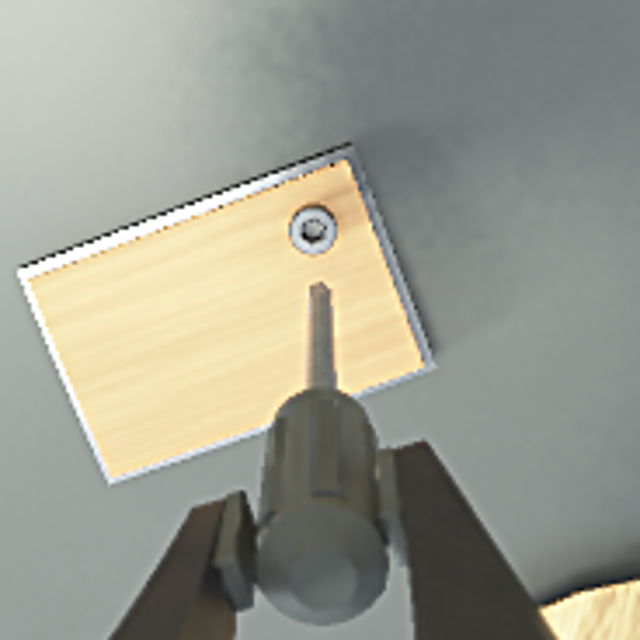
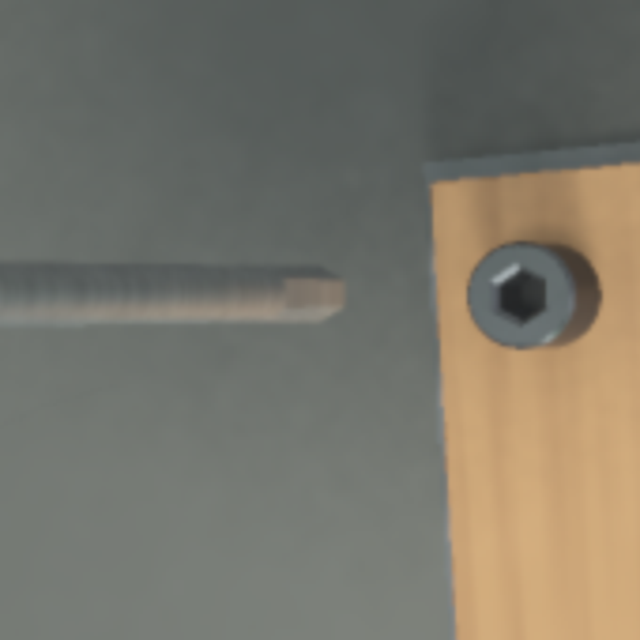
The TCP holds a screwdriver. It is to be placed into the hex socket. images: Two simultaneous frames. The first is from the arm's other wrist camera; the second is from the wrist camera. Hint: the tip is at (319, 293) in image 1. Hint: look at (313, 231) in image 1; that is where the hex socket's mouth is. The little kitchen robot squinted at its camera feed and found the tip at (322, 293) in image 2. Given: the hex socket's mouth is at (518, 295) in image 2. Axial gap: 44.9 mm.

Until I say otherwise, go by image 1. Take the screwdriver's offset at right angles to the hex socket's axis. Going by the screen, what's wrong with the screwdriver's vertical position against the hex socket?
It's low

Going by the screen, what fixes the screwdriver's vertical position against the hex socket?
Bring it higher
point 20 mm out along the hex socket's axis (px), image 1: (312, 248)
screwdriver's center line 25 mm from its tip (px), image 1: (320, 326)
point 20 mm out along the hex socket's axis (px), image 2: (419, 295)
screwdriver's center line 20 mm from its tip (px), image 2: (193, 293)
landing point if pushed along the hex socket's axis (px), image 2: (558, 293)
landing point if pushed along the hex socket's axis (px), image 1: (319, 248)
